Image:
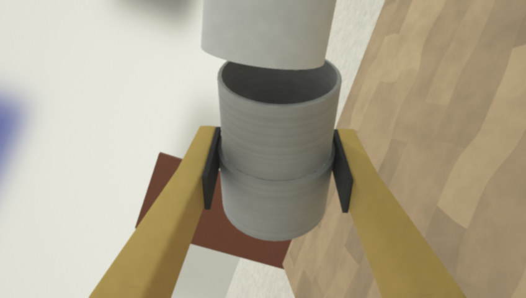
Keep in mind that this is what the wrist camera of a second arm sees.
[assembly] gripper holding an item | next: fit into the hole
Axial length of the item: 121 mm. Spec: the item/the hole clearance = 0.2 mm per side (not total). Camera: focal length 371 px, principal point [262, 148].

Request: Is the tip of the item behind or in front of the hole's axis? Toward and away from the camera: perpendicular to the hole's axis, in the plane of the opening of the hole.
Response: in front

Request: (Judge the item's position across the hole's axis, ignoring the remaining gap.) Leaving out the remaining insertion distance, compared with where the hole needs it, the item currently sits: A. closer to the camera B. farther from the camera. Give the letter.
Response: A

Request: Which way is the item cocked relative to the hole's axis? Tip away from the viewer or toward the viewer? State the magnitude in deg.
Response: 14° toward

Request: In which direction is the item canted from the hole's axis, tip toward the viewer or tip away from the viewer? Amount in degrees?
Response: 14° toward

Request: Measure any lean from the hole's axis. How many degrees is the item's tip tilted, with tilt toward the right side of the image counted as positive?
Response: -6°

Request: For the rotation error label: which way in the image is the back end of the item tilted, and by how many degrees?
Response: Right, 6°
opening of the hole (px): [279, 73]
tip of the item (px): [263, 53]
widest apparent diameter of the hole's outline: 116 px
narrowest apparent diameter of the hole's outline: 55 px
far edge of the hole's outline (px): [279, 48]
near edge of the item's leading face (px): [263, 67]
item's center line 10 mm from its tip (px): [267, 14]
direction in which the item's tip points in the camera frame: [-0.13, 0.90, 0.43]
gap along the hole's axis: 8.0 mm
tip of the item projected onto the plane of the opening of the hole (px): [262, 79]
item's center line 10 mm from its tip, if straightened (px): [263, 16]
